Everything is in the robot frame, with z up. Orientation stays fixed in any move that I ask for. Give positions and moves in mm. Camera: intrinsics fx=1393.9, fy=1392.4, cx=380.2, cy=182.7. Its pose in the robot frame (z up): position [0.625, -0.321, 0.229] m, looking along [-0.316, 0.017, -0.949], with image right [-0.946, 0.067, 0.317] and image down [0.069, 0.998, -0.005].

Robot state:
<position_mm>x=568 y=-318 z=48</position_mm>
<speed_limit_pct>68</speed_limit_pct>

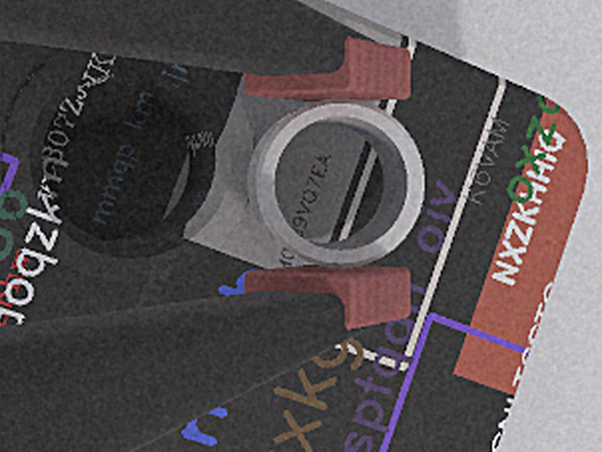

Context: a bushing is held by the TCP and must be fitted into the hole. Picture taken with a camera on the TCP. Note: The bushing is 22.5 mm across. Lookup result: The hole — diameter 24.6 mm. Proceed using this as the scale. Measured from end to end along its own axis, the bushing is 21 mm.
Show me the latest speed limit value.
68%

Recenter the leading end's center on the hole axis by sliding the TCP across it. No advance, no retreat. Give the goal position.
x=595 y=-323 z=48

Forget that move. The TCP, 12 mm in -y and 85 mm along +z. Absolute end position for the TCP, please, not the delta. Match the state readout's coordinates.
x=568 y=-330 z=133
